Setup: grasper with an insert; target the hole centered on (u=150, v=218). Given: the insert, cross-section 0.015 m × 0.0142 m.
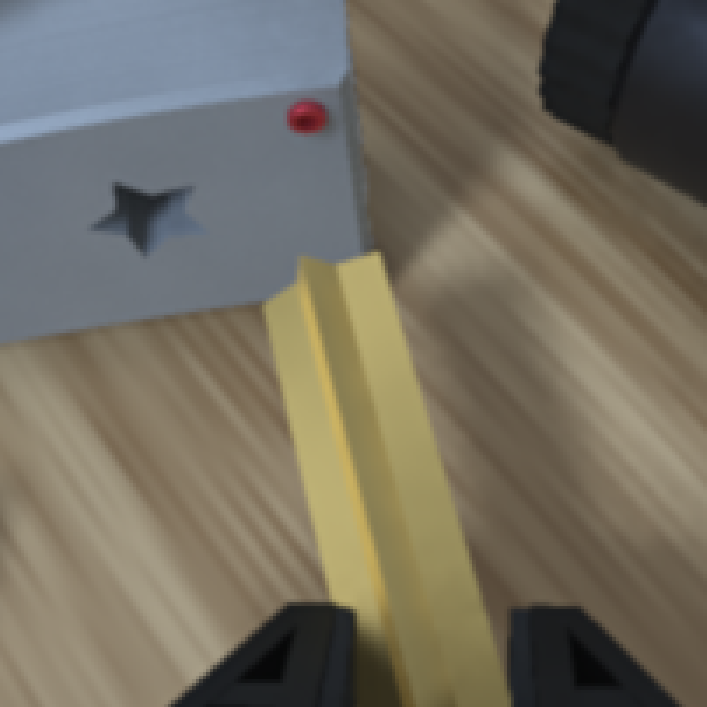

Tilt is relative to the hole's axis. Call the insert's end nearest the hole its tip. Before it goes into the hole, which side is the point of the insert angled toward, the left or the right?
It's angled toward the left.
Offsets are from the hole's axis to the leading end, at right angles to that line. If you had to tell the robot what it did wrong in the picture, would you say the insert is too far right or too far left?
I'd say it's too far right.
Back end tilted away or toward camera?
toward
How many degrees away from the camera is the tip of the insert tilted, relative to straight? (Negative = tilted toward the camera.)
2°
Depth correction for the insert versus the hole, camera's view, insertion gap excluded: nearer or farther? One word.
farther
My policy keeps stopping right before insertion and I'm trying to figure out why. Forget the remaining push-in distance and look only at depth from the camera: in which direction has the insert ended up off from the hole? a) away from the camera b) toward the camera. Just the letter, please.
b
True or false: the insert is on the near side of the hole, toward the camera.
True
